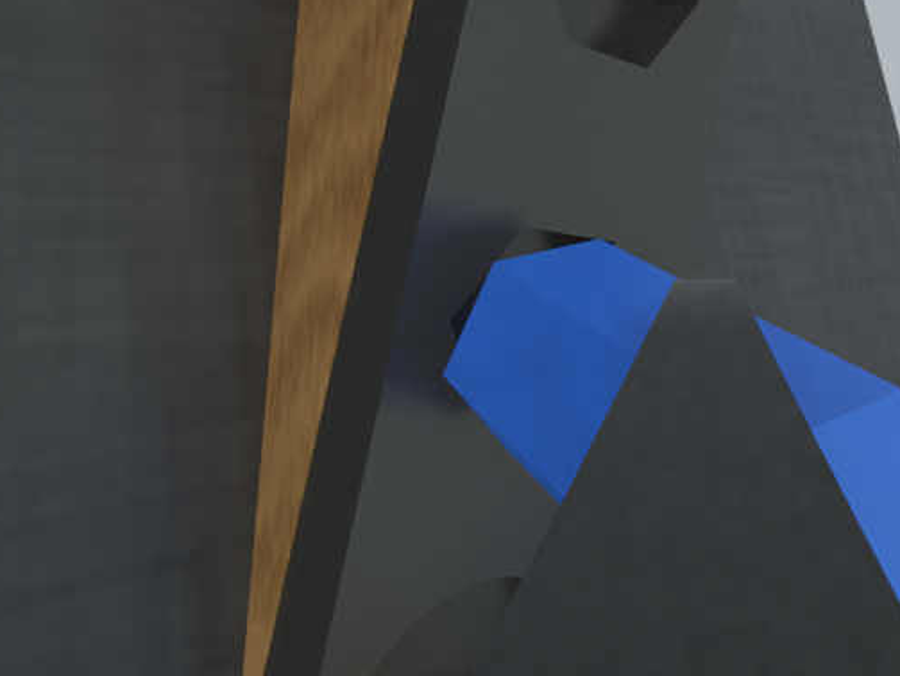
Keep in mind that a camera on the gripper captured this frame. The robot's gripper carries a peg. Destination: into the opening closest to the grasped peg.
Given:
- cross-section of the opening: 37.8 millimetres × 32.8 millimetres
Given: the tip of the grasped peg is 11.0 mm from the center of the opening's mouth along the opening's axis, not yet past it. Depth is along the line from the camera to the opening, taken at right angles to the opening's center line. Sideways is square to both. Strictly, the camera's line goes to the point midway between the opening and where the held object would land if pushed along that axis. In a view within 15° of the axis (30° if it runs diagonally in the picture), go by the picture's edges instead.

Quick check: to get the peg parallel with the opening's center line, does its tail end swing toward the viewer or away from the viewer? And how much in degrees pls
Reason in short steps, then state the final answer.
If it were straight, the peg would be seen about 36° from end-on
It's seen about 35° from end-on
Its tail end leans 36 - 35 = 1° toward the viewer, so its tip points away from the viewer
Answer: Away, 1°
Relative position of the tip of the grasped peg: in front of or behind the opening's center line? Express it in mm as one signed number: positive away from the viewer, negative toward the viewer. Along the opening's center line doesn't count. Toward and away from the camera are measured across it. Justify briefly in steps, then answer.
Tip at [553, 343], opening at [550, 328]
Gap along the axis ≈ 11.0 mm
Pushed straight in, it lands at [517, 327]
Its miss has a component of 30.5 px toward the viewer
Scale that way ≈ 4.9 px/mm
Offset = 30.5 / 4.9 = 6.2 mm
Answer: -6.2
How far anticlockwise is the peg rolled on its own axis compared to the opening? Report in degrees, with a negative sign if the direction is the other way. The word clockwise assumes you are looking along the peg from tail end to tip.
20
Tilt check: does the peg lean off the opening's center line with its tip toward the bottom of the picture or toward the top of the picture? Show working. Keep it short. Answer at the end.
Tip at [553, 343]
10 mm back along its center line: [584, 366]
If it were straight, that would be at [590, 358]
The difference has a component of 8.8 px toward the bottom of the picture
At about 6.94 px/mm, that's 8.8 / 6.94 = 1.3 mm
Its tail end leans asin(1.3 / 10) = 7° that way, so its tip points toward the top of the picture
Answer: Up
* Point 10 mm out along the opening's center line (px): [584, 341]
